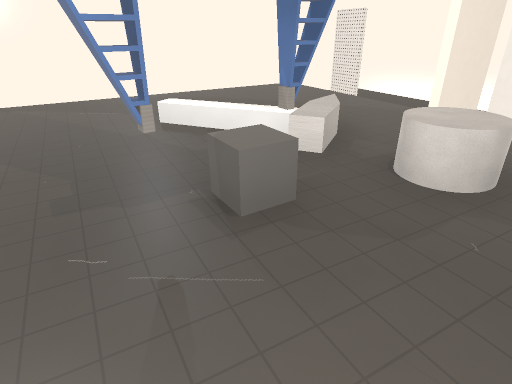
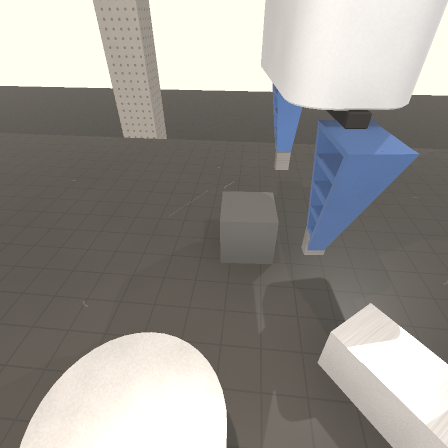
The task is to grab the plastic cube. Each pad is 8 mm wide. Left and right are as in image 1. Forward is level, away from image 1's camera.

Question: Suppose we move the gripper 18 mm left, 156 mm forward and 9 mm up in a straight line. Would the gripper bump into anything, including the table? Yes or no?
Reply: No
